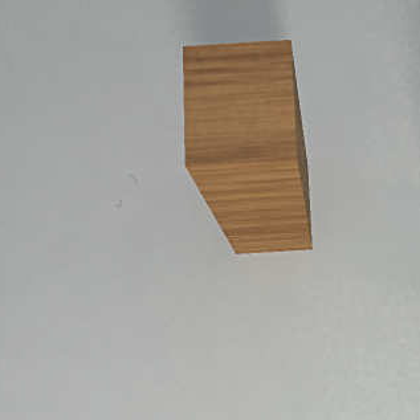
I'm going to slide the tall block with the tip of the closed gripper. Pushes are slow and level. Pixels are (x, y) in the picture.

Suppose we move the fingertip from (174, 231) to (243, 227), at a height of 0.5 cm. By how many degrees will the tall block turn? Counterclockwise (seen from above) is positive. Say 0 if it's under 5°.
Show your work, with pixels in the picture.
In the picture, it goes mostly right.
The center of mass is at (258, 165). Projected to the push's height, it's at (271, 205).
The push's line passes below the center of mass.
Pushing right, below the center of mass, turns it counterclockwise.
Answer: 28
